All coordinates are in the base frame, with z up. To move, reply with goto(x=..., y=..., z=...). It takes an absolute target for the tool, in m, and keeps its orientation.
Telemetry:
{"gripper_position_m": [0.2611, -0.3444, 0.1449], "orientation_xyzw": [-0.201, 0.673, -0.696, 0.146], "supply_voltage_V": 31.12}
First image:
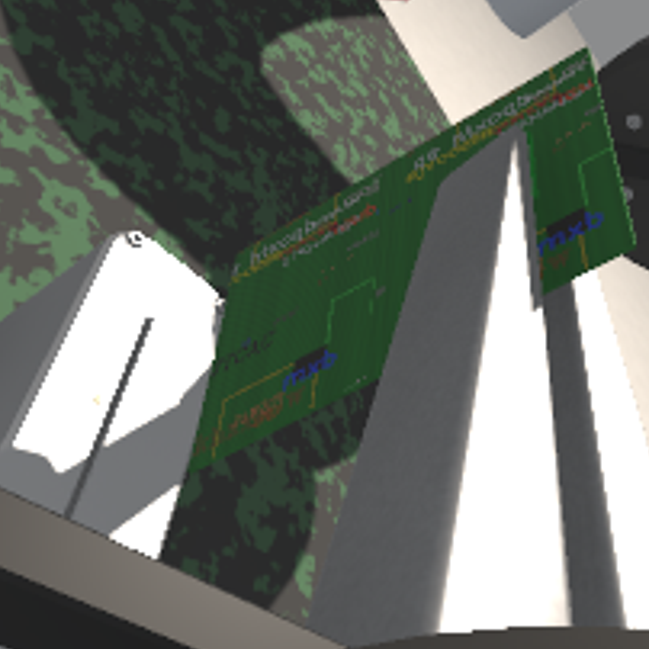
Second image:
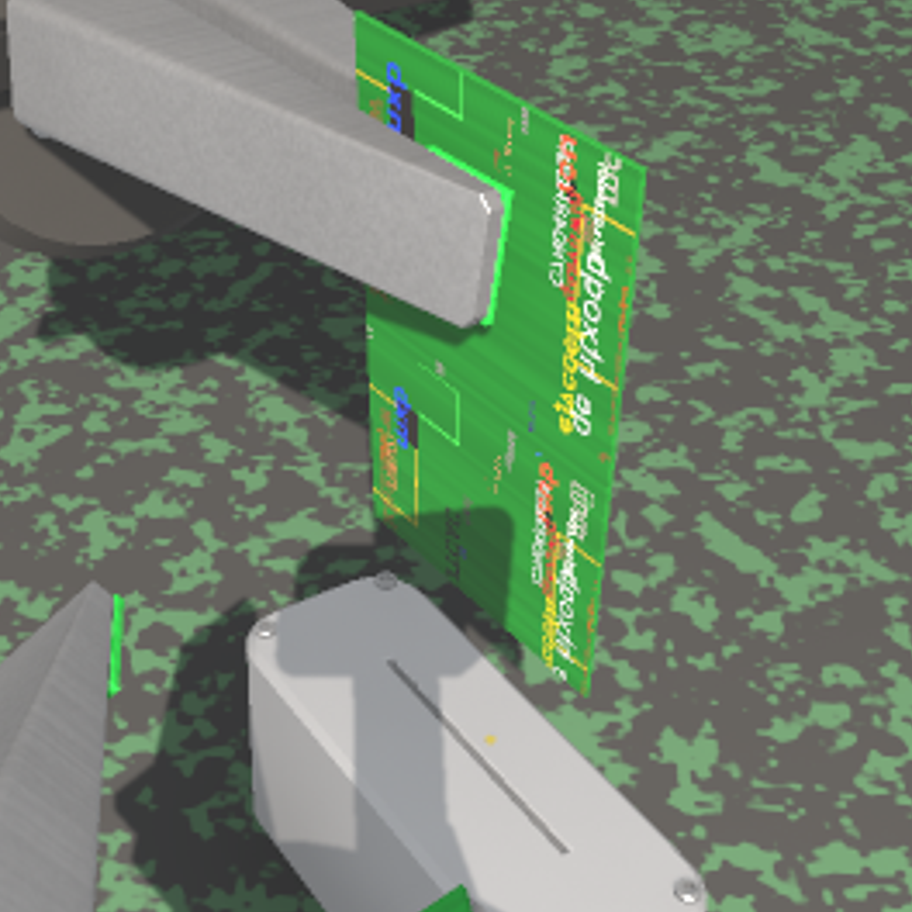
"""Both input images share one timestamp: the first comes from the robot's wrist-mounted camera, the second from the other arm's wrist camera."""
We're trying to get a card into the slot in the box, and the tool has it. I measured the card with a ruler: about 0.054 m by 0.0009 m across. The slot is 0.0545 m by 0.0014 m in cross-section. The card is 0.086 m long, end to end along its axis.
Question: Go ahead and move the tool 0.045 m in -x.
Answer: goto(x=0.2161, y=-0.3444, z=0.1449)
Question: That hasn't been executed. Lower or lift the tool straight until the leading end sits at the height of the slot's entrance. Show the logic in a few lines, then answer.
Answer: Now at [0.2611, -0.3444, 0.1449]
Move by [0.0000, 0.0000, -0.0323]
x: 0.2611 + 0.0000 = 0.2611
y: -0.3444 + 0.0000 = -0.3444
z: 0.1449 - 0.0323 = 0.1126
Answer: goto(x=0.2611, y=-0.3444, z=0.1126)
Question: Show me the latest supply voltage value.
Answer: 31.12 V
